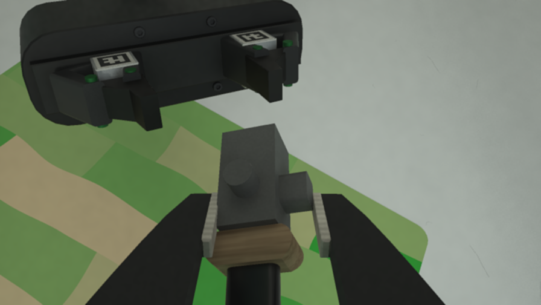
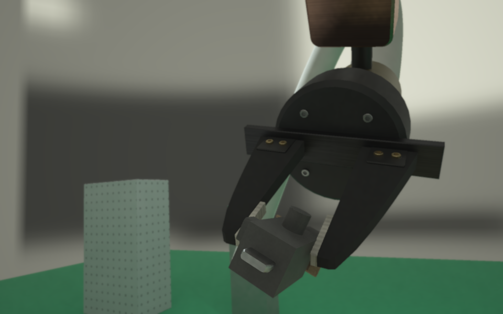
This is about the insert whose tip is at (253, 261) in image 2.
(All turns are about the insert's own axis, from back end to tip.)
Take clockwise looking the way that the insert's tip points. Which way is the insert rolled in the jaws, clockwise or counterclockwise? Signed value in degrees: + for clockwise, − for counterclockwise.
-17
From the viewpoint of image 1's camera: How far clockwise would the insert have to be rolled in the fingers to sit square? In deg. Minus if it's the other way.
17
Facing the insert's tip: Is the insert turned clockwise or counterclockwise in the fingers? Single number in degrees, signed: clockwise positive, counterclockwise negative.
17
